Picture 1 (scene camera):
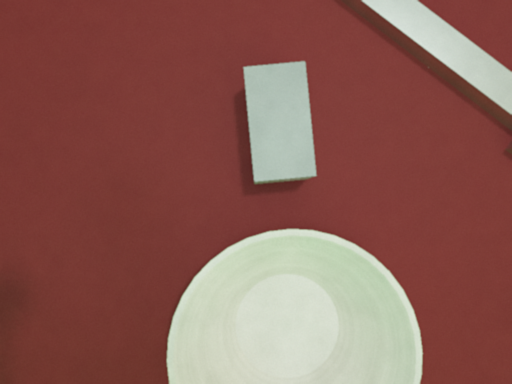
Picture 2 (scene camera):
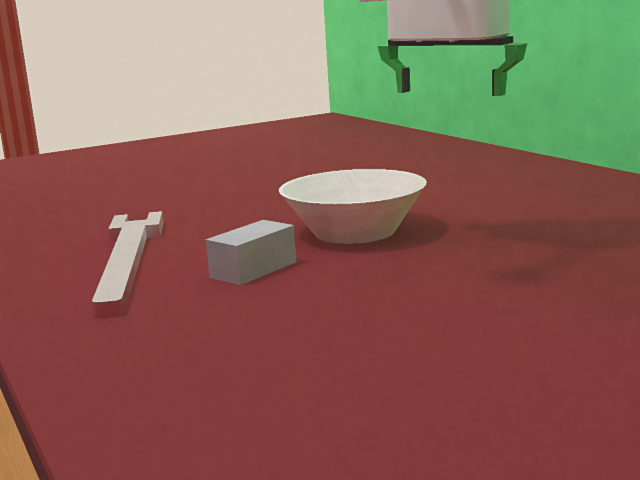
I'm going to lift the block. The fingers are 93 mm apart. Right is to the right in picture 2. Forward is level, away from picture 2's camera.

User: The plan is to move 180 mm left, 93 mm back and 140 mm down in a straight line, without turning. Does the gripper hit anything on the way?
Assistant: Yes
